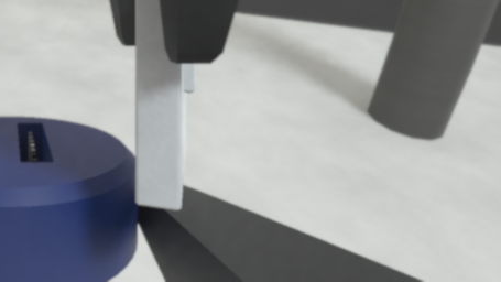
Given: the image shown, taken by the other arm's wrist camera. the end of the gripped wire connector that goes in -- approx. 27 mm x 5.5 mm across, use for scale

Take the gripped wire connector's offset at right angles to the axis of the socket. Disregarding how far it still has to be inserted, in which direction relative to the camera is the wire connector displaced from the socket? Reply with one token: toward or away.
toward
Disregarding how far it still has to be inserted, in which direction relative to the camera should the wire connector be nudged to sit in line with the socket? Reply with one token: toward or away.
away
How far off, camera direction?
20 mm too close to the camera.
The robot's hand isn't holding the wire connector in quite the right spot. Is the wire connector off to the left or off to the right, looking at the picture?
It's off to the right.
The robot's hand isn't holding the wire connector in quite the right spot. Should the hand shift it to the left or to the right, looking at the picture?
It should shift it to the left.
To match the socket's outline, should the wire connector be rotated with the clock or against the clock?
against
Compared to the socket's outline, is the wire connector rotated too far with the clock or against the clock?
with
